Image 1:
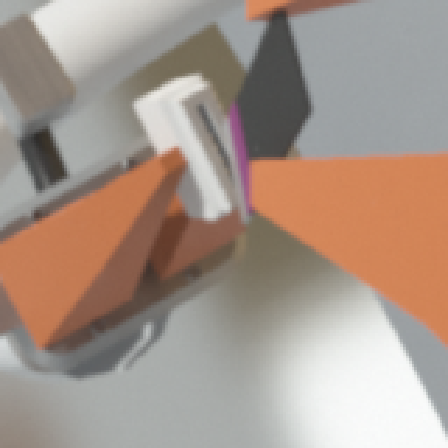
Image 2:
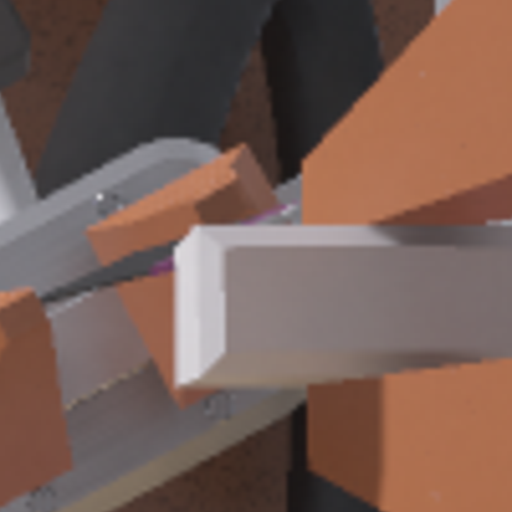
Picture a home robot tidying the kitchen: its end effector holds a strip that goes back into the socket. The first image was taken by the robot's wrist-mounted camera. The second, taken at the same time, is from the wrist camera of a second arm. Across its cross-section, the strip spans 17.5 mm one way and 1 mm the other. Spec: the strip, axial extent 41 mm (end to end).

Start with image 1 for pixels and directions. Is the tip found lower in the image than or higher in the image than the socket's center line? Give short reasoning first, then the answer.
Tip at (235, 174), socket at (220, 146)
Gap along the axis ≈ 32.0 mm
Pushed straight in, it lands at (171, 173)
Its miss has a component of 26.1 px down in the image
Scale that way ≈ 5.18 px/mm
Offset = 26.1 / 5.18 = 5.0 mm
So: lower
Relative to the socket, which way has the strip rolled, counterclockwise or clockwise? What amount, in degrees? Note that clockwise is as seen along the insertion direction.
clockwise, 24°
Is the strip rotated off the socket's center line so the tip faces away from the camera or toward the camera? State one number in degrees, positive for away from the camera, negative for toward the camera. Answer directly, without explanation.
9
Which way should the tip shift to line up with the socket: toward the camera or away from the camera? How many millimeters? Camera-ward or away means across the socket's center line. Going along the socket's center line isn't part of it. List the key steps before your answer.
Tip at (235, 174), socket at (220, 146)
Gap along the axis ≈ 32.0 mm
Pushed straight in, it lands at (171, 173)
Its miss has a component of 50.0 px toward the camera
Scale that way ≈ 4.71 px/mm
Offset = 50.0 / 4.71 = 10.6 mm
So: away, 10.6 mm
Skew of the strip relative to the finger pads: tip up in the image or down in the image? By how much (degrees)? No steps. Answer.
down, 23°
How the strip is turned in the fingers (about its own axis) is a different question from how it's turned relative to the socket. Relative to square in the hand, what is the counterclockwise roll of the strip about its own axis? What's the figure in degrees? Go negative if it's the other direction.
6
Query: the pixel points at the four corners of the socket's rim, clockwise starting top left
(197, 107), (204, 103), (243, 185), (236, 189)
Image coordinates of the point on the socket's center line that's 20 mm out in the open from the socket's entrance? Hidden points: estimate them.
(262, 144)
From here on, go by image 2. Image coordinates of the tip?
(267, 226)
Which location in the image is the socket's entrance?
(328, 323)
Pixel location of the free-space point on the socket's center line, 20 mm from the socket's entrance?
(291, 338)
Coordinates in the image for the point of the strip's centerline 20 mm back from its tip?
(166, 255)
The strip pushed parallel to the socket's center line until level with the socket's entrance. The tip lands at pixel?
(321, 181)
